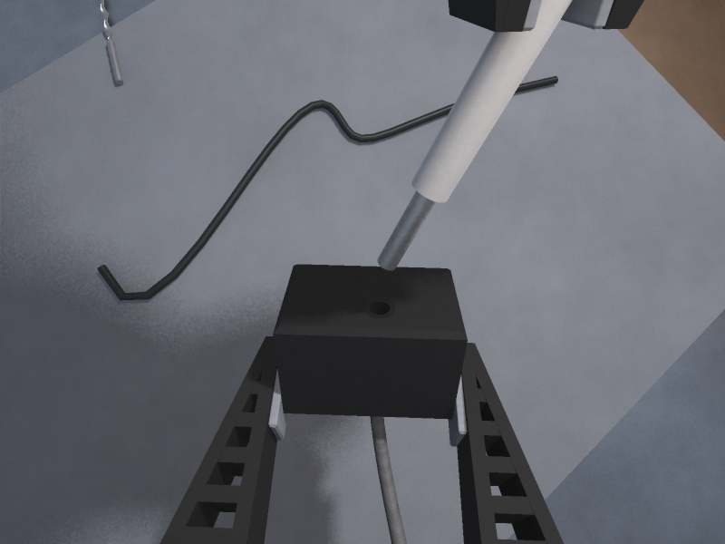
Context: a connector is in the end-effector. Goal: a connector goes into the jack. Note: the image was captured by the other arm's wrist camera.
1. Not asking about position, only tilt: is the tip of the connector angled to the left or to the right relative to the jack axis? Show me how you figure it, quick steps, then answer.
Tip at (385,265)
30 mm back along its center line: (466,127)
If it were straight, that would be at (392,107)
The difference has a component of 74.3 px to the right
At about 6.36 px/mm, that's 74.3 / 6.36 = 11.7 mm
Its tail end leans asin(11.7 / 30) = 23° that way, so its tip points to the left
So: Left
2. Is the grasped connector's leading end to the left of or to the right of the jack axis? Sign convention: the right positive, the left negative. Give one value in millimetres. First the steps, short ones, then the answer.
Tip at (385,265), jack at (379,308)
Gap along the axis ≈ 12.4 mm
Pushed straight in, it lands at (382,314)
Its miss has a component of 3.7 px to the right
Scale that way ≈ 4.67 px/mm
Offset = 3.7 / 4.67 = 0.8 mm
So: 0.8
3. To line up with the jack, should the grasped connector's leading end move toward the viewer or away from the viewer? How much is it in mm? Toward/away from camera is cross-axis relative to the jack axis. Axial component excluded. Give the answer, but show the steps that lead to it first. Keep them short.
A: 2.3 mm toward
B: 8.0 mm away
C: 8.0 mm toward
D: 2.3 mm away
Tip at (385,265), jack at (379,308)
Gap along the axis ≈ 12.4 mm
Pushed straight in, it lands at (382,314)
Its miss has a component of 6.6 px toward the viewer
Scale that way ≈ 2.93 px/mm
Offset = 6.6 / 2.93 = 2.3 mm
So: D
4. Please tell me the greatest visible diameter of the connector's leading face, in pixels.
14 px
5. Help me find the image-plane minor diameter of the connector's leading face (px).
8 px
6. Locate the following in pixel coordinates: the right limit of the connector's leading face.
(391,268)
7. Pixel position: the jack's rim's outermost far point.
(379,301)
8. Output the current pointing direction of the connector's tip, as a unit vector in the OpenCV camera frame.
[-0.40, 0.72, 0.57]
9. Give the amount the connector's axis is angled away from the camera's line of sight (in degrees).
57°
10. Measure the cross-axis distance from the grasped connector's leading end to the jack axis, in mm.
2.4 mm
